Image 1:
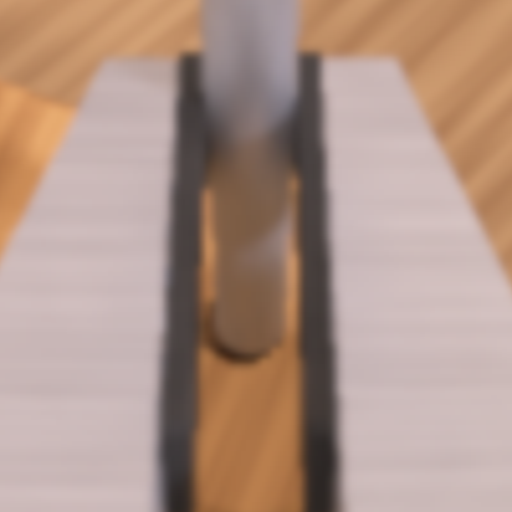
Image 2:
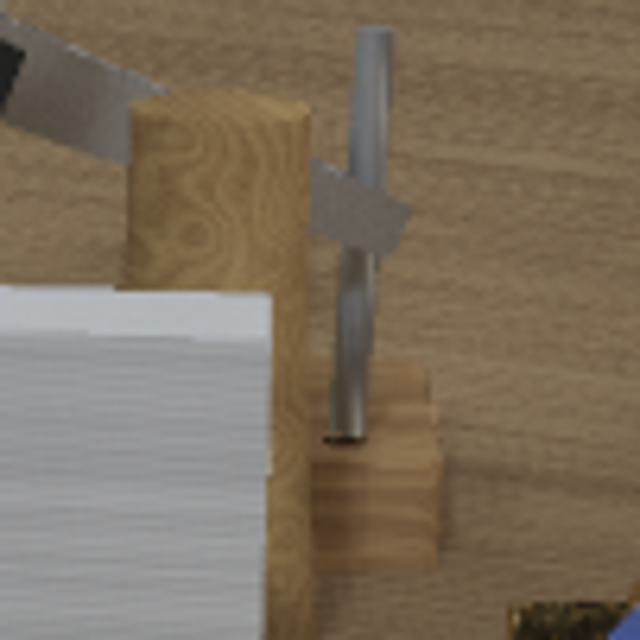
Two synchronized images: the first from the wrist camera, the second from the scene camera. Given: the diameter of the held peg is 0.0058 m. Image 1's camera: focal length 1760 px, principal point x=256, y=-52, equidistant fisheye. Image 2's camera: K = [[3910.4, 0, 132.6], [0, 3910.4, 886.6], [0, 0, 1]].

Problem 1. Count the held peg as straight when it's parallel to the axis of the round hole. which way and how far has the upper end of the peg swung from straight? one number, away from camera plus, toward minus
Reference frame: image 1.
+1.9°
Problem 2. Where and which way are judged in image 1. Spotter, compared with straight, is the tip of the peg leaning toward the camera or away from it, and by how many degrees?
Toward the camera, 1.9°
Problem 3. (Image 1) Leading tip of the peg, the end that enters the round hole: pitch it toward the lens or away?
Away
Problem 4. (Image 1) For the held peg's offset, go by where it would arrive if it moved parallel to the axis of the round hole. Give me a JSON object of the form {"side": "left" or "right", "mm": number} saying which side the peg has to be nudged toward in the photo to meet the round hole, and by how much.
{"side": "left", "mm": 0.7}
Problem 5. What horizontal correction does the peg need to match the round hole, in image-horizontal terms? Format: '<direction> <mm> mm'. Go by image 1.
left 0.7 mm
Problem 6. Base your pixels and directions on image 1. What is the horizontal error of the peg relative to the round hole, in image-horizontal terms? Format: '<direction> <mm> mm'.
right 0.7 mm
